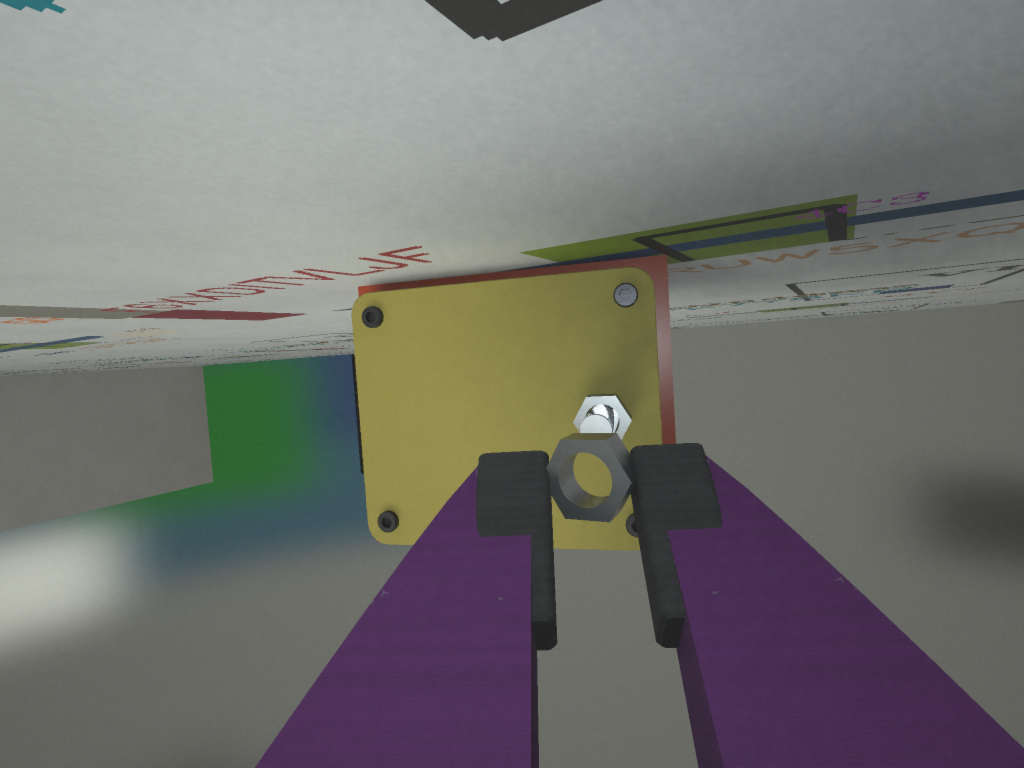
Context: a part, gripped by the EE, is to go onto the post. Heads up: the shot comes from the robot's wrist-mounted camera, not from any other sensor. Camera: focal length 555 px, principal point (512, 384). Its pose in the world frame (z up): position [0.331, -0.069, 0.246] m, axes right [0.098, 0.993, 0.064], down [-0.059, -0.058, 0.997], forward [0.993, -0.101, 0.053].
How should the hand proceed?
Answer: Swing the part's rear end 13 deg right, pivoting on its leading end. Shift the part 2.7 mm left and 1.2 mm up in the image. Then guide it straight on.
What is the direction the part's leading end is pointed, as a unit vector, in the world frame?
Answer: [0.93, 0.36, -0.01]
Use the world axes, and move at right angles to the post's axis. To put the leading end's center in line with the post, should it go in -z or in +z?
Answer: -z
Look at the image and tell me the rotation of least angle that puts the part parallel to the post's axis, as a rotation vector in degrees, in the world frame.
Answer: [0, -1, -13]
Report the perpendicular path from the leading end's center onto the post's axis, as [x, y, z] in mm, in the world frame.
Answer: [0.4, -2.6, -1.4]
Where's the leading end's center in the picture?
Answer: (598, 470)
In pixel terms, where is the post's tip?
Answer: (595, 430)
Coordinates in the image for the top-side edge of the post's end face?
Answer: (596, 413)
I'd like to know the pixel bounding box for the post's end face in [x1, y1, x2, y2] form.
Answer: [578, 413, 612, 447]
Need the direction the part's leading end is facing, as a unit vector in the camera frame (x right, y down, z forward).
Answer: [0.45, -0.09, 0.89]
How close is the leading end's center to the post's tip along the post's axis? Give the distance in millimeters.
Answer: Hard to tell when looking along the axis: roughly 22 to 33 mm. A side view would help.
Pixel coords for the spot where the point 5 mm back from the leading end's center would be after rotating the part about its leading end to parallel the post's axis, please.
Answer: (594, 479)
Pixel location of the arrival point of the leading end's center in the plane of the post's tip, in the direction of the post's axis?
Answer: (611, 438)
